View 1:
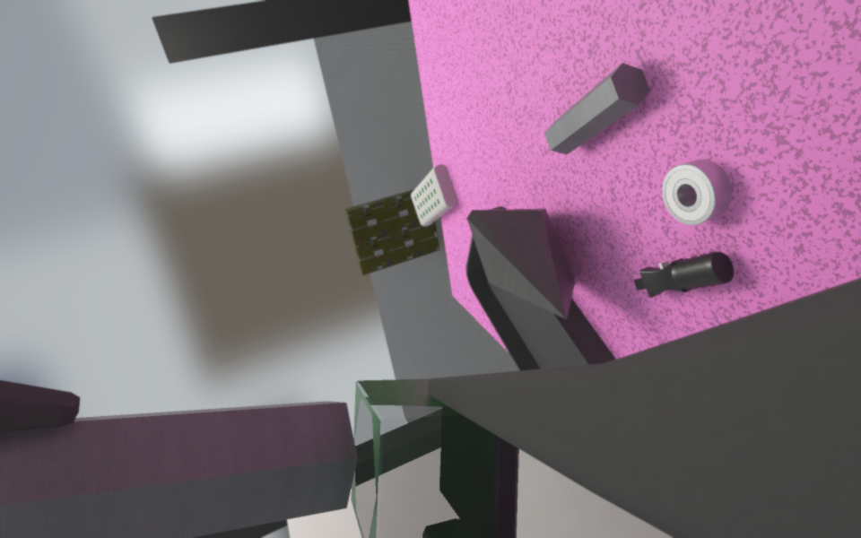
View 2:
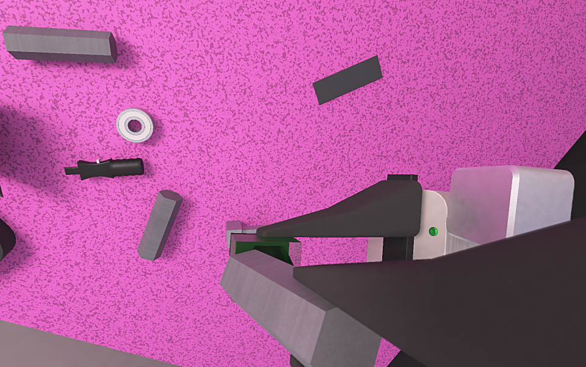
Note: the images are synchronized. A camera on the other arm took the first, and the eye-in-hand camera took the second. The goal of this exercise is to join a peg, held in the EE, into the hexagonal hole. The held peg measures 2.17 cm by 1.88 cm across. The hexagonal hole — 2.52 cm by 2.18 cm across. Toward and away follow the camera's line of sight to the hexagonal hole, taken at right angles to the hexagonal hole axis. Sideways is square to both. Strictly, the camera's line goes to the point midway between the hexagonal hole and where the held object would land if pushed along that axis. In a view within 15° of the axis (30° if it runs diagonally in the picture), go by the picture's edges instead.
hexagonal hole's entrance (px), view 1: [363, 466]

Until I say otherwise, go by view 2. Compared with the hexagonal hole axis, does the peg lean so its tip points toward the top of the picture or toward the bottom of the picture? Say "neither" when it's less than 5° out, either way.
neither
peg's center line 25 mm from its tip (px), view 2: [273, 294]
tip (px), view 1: [336, 450]

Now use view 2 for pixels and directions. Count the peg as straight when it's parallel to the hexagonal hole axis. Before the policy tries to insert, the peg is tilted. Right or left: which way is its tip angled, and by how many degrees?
Left, 14 degrees

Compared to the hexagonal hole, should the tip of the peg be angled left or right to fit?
Right.

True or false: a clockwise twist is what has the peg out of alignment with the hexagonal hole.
False

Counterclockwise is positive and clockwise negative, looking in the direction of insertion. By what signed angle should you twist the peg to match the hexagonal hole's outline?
-12°
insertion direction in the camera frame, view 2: [-0.28, -0.01, 0.96]
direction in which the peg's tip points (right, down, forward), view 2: [-0.50, 0.01, 0.87]
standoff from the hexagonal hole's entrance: 3.8 mm
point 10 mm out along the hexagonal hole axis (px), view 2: [273, 279]
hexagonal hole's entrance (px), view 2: [268, 272]
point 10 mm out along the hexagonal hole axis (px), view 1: [306, 470]

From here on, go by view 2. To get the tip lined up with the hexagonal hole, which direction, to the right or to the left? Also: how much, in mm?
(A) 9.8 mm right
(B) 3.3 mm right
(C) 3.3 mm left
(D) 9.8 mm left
A

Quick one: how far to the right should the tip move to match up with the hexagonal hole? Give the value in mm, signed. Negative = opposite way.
9.8
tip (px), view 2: [245, 275]
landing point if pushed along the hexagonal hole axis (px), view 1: [355, 449]
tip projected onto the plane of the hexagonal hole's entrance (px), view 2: [244, 273]
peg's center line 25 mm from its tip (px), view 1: [196, 468]

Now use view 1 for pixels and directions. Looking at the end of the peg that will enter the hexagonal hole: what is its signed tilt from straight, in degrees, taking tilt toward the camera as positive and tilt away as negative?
-13°

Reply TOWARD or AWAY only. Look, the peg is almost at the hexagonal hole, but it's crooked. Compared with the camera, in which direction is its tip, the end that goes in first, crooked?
AWAY

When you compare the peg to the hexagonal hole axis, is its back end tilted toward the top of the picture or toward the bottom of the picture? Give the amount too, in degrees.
3° down

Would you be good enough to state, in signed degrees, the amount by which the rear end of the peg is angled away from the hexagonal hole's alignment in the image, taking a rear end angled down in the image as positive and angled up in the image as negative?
+3°

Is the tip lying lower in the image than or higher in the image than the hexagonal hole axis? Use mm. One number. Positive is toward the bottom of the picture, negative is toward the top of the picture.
-3.1

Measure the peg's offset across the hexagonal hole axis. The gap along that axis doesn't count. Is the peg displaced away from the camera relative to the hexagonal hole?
Yes

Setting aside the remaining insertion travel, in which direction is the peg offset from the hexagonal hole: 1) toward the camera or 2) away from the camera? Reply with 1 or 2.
2
